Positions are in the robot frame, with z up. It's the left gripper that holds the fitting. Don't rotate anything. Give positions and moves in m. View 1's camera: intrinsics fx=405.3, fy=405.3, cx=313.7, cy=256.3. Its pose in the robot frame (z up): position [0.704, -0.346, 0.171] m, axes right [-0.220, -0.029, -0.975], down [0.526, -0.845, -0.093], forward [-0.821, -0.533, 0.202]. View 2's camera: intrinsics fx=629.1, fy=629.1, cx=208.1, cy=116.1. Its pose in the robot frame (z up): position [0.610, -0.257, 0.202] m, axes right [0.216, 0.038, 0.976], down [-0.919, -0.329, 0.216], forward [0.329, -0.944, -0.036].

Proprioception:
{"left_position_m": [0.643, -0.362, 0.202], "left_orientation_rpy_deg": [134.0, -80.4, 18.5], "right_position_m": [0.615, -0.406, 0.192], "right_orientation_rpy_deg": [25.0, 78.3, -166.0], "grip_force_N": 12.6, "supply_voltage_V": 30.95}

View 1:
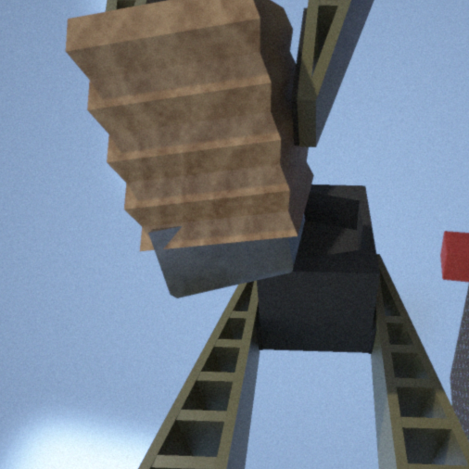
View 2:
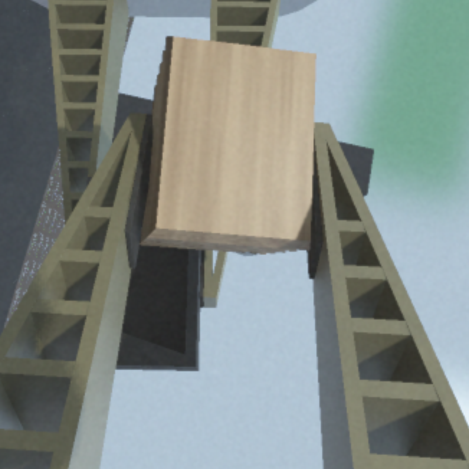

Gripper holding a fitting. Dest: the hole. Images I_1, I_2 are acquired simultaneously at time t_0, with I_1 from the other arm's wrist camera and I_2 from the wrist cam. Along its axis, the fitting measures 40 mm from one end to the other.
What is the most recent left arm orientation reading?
[134.0, -80.4, 18.5]

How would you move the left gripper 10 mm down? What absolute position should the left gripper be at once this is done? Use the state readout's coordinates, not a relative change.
[0.643, -0.362, 0.192]

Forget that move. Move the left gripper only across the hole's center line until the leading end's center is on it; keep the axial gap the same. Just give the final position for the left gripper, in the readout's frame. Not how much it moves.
[0.622, -0.361, 0.193]
